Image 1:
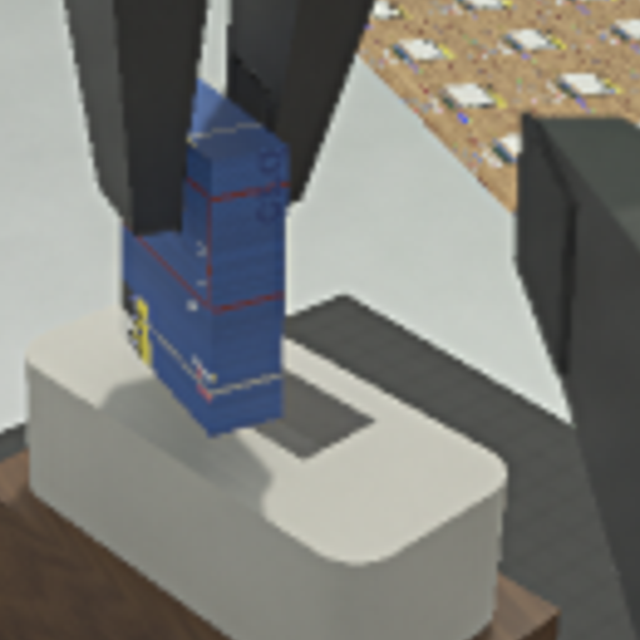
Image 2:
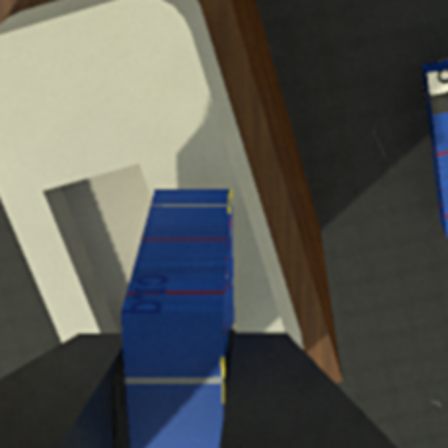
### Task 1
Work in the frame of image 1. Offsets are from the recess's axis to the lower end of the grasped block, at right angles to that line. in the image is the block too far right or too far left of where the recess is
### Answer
too far left
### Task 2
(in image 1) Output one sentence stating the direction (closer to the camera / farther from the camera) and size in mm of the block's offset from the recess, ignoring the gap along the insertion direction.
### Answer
The block is 7.8 mm closer to the camera.
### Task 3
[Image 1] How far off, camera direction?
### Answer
7.8 mm too close to the camera.
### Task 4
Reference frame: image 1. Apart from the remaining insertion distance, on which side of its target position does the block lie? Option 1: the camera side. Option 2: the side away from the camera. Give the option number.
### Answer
1
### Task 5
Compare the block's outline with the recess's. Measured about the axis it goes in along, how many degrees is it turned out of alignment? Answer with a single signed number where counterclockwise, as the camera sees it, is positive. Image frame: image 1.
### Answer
-16 degrees
